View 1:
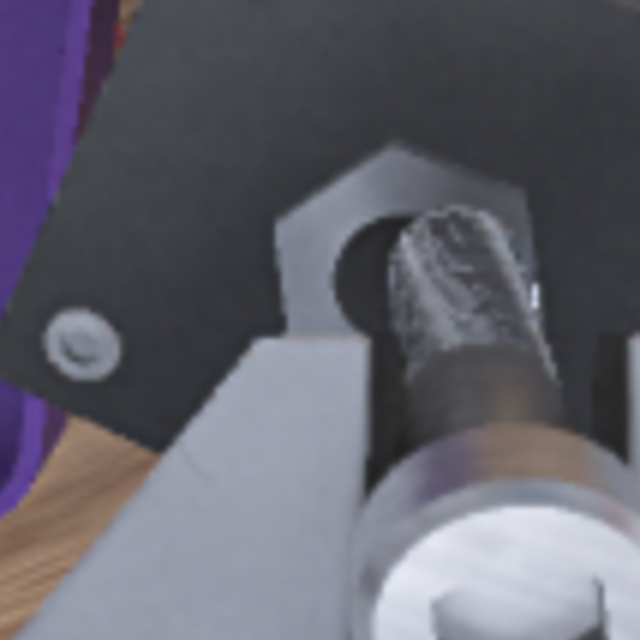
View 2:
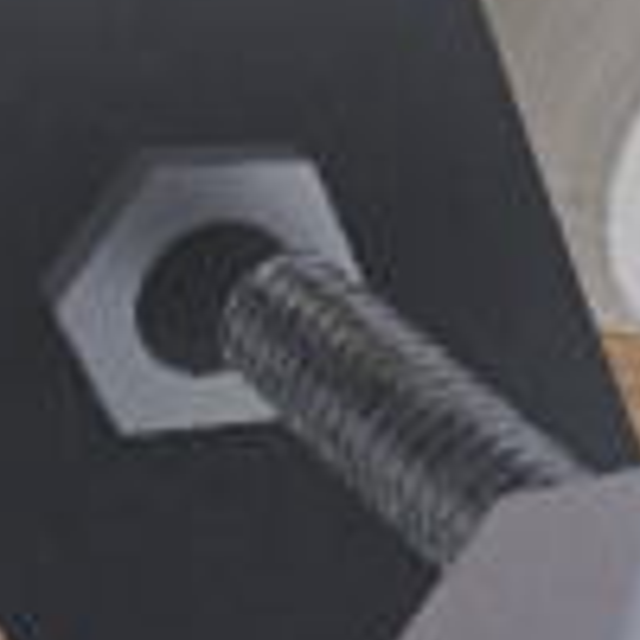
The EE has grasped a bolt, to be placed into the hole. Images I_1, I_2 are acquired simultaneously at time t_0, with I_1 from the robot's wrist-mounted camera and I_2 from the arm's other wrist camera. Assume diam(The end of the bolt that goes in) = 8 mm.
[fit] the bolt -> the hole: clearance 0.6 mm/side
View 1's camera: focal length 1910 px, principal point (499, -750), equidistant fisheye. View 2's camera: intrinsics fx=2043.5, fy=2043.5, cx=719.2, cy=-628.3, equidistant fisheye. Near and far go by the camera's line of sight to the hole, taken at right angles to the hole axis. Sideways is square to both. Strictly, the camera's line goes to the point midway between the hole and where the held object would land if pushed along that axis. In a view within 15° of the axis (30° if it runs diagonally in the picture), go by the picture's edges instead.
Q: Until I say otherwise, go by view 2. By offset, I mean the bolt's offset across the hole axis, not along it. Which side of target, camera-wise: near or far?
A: Far.
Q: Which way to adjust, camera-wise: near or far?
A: Near.
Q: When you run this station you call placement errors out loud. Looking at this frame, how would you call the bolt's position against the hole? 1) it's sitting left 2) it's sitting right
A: 2
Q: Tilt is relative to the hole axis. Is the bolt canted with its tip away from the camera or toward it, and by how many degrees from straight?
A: Tip toward the camera, 4°
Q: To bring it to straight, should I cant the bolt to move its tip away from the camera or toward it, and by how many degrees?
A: Tip away from the camera, 4°
